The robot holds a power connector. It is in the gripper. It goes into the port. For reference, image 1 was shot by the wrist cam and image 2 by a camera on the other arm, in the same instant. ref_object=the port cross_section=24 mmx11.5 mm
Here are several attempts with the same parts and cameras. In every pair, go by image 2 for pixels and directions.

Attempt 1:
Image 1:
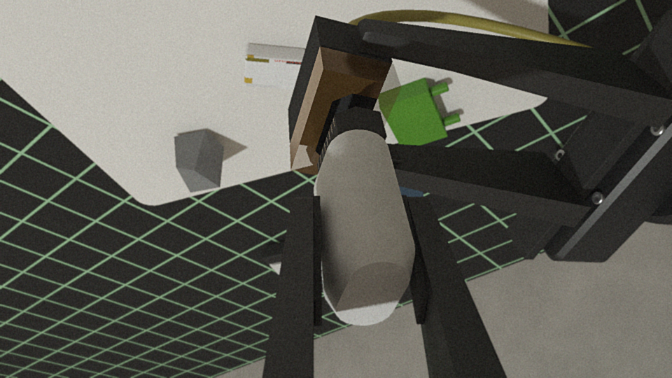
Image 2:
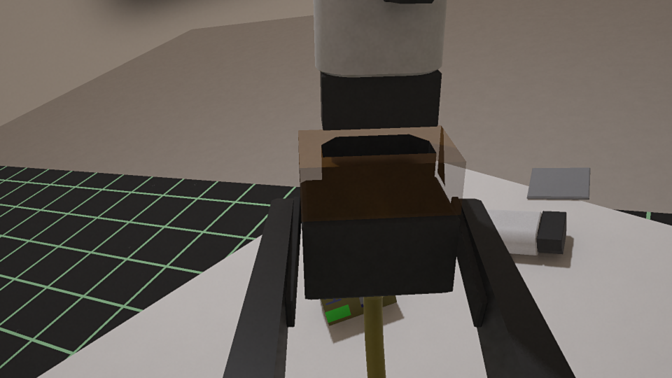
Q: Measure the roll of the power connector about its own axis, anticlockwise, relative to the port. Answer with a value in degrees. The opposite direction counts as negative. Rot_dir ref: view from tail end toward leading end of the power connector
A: 0
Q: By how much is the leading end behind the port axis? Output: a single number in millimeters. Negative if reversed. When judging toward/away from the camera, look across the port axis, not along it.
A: 0
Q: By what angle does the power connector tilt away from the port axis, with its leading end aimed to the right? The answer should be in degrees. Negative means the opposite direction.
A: 0
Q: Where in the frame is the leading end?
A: (376, 119)

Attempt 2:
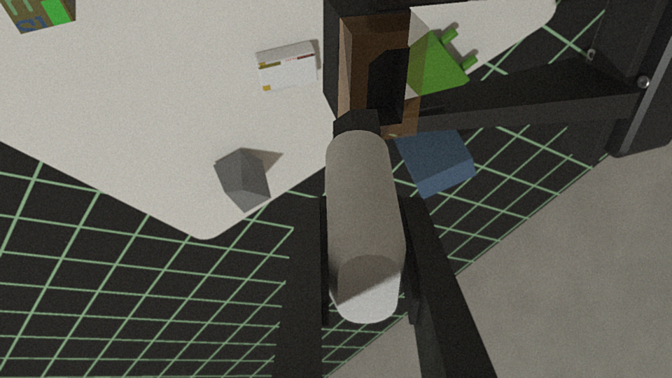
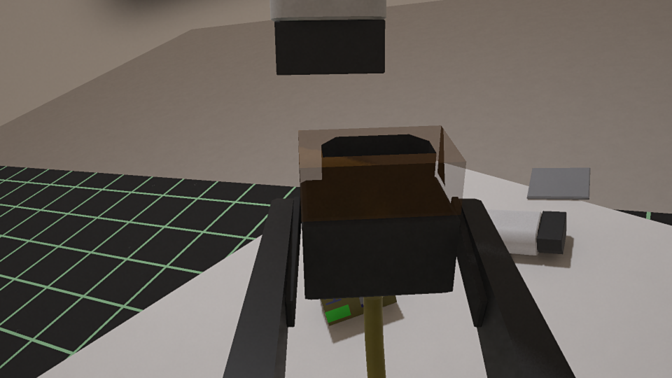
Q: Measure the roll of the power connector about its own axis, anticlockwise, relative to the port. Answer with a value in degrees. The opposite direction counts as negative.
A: 0
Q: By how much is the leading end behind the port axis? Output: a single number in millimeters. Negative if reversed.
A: +12
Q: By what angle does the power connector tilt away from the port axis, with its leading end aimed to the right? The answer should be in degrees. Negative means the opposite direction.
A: +1
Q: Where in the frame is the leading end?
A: (329, 73)
